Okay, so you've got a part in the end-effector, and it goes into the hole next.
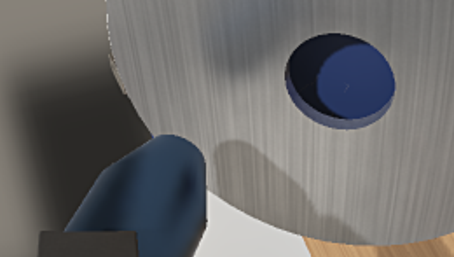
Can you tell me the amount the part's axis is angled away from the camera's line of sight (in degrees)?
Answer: 49.5°
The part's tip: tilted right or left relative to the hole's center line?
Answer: Left
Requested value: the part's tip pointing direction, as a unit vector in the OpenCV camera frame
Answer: [0.45, -0.56, 0.70]
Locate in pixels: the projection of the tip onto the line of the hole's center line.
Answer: (320, 140)
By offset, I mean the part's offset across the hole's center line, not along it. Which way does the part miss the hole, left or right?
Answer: left
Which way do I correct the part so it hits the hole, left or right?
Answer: right
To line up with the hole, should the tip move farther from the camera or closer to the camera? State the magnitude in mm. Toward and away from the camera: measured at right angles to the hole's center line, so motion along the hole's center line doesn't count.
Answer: Closer, 24 mm
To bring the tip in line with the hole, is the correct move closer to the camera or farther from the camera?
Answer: Closer
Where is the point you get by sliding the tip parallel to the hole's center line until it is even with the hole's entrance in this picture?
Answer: (207, 106)
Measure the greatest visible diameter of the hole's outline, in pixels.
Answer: 112 px
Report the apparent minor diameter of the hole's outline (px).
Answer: 94 px
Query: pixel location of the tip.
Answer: (176, 157)
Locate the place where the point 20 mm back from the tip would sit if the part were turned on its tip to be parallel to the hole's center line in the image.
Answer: (139, 216)
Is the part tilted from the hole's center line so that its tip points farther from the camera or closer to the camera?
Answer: Closer
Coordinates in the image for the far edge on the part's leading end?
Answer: (169, 176)
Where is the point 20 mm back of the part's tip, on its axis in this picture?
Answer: (142, 220)
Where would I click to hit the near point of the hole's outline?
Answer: (362, 39)
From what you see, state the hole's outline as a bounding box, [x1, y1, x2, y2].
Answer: [285, 33, 395, 129]
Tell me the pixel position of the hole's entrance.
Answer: (339, 83)
